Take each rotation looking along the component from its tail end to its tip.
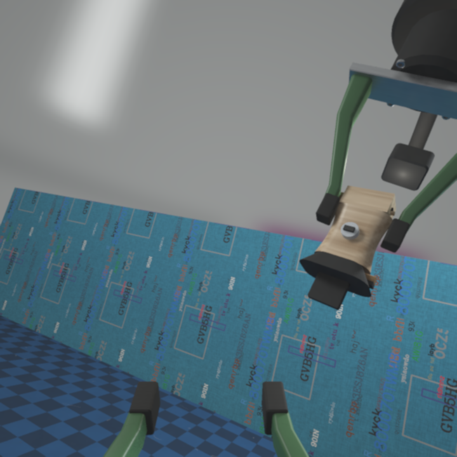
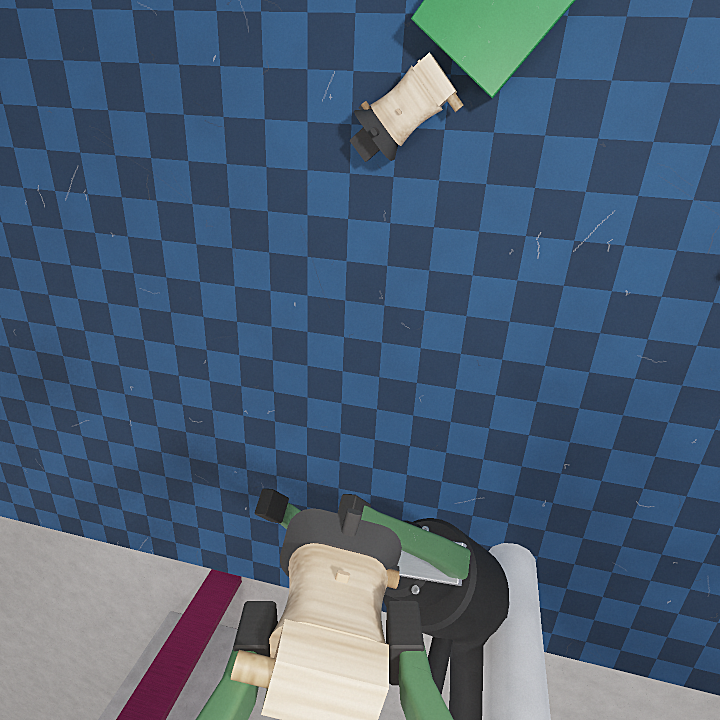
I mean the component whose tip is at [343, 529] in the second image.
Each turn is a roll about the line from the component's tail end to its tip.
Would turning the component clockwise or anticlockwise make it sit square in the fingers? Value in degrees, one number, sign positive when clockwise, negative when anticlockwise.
-15
